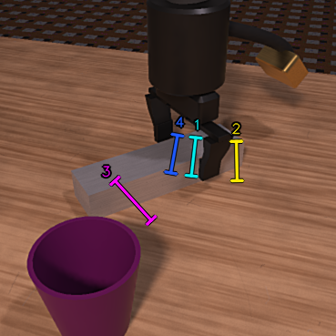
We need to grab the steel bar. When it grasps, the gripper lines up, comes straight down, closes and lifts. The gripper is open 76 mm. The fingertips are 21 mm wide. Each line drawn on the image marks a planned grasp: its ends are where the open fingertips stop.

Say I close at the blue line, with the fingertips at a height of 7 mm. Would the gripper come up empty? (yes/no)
yes
